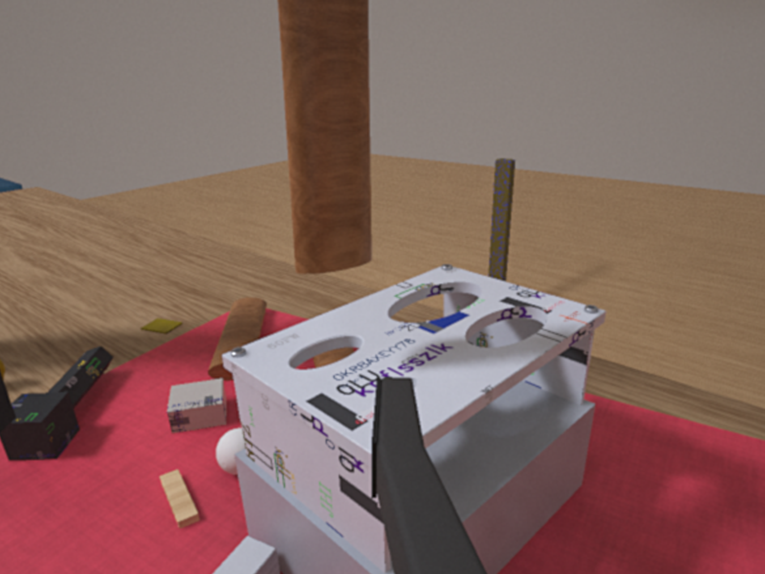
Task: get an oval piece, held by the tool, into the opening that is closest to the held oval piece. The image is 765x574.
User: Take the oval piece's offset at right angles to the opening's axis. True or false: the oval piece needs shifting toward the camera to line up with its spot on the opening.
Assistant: False

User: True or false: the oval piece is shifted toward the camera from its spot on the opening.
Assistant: True

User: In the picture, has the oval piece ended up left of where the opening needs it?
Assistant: No

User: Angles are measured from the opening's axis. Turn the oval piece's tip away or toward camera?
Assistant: away

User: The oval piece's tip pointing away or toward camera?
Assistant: toward

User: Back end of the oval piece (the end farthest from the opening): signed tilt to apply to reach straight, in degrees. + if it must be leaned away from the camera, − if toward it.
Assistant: -4°

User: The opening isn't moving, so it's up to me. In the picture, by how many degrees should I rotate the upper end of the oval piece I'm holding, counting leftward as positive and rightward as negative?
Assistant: 2°

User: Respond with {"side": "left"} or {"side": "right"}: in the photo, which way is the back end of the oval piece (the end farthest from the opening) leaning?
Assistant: {"side": "right"}

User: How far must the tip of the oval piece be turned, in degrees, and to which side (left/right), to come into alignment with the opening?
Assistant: 2 degrees, right
